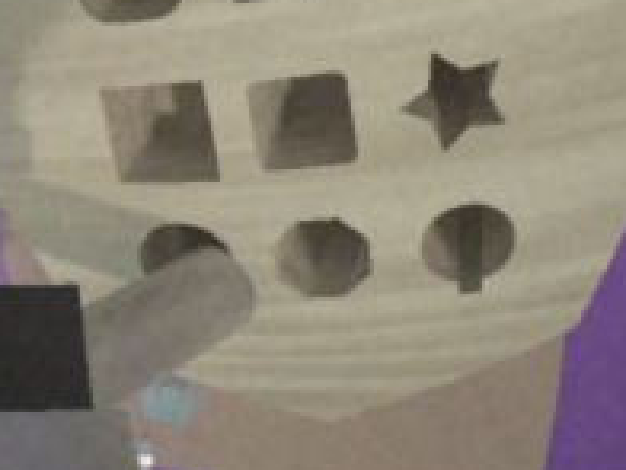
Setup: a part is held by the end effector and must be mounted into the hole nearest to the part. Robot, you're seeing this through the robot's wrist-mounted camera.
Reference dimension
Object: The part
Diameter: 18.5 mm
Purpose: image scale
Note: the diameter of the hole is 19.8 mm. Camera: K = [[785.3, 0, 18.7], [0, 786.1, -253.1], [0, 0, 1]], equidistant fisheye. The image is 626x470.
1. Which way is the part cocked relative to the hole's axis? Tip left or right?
Right
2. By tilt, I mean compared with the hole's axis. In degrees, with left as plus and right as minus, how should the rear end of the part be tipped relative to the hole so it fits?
-22°
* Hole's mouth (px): [185, 263]
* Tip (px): [220, 287]
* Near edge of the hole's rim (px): [204, 229]
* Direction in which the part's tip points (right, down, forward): [0.79, 0.06, 0.60]
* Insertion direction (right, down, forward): [0.50, 0.02, 0.87]
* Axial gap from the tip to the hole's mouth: 5.3 mm
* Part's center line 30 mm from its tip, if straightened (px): [162, 387]
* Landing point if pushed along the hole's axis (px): [228, 272]
